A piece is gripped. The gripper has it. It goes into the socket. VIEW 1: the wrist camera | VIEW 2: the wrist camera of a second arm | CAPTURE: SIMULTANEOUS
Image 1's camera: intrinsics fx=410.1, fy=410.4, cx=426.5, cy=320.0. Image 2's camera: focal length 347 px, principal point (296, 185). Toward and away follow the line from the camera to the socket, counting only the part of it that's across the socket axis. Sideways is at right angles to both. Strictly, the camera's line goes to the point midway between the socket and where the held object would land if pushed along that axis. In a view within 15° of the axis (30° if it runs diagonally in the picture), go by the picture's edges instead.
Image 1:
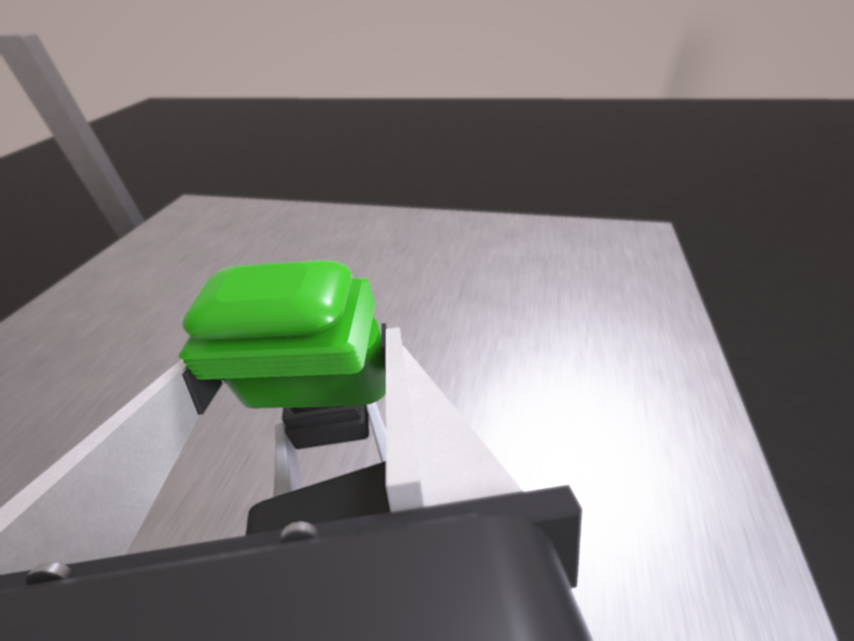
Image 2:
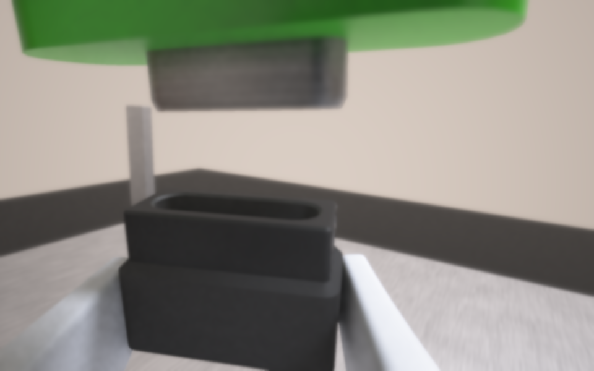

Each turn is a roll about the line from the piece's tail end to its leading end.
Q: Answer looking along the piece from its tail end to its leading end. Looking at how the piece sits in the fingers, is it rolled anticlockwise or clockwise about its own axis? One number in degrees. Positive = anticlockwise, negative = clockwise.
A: -10

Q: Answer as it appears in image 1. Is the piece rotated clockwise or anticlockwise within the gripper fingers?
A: clockwise

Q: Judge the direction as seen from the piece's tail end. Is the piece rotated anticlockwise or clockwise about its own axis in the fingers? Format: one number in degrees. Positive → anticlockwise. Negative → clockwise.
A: -10

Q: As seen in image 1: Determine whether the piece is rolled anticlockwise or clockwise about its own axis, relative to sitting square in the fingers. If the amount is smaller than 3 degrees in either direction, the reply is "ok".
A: clockwise
